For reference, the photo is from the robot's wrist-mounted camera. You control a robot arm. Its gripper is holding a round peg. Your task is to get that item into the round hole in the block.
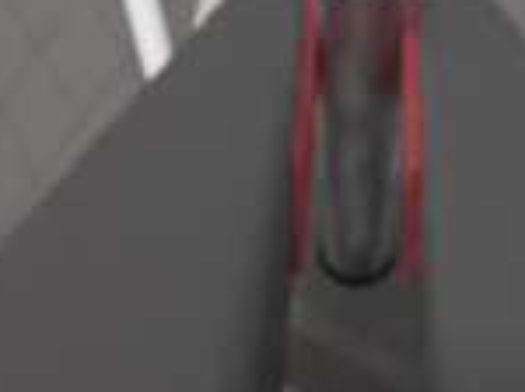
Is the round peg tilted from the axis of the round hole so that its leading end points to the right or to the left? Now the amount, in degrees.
0 degrees
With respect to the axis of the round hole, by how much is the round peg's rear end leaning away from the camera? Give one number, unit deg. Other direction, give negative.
-10
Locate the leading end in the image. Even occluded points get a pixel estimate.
(357, 246)
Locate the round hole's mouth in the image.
(357, 252)
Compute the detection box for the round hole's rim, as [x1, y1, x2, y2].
[318, 219, 396, 287]
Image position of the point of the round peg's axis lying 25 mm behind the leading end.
(358, 149)
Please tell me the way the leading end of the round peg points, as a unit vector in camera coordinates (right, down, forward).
[-0.02, 0.62, 0.78]
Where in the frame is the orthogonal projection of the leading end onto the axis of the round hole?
(357, 249)
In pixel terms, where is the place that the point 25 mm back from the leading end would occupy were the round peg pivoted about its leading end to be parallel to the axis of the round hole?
(359, 114)
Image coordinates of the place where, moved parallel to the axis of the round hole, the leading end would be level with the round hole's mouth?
(357, 249)
